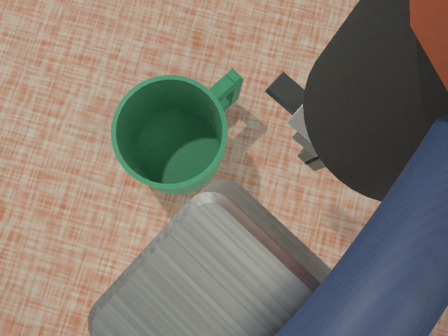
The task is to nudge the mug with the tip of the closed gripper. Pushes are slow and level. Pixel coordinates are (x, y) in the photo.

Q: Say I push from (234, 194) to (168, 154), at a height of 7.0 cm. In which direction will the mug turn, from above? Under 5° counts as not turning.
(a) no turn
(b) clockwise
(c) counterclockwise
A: b
